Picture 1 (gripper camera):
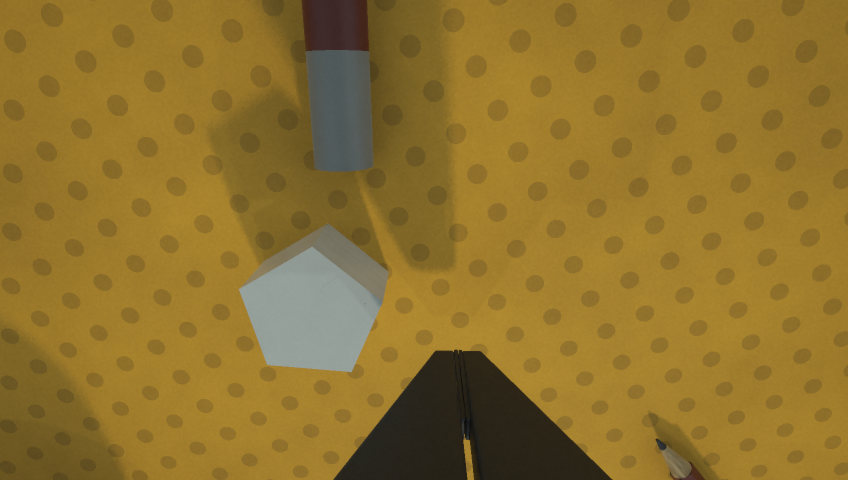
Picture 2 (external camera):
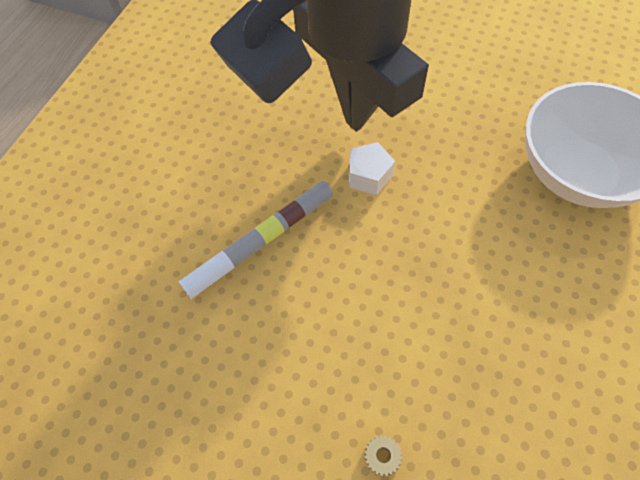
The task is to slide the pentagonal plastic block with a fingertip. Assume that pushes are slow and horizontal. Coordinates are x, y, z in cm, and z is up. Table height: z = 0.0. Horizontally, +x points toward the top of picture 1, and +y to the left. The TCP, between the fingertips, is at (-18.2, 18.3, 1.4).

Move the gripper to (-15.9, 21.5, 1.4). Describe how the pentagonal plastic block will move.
It slides, and turns counterclockwise by about 30° (seen from above).

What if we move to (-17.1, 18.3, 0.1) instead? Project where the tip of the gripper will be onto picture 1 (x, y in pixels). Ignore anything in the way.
(456, 304)

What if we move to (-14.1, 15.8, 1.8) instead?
(556, 229)
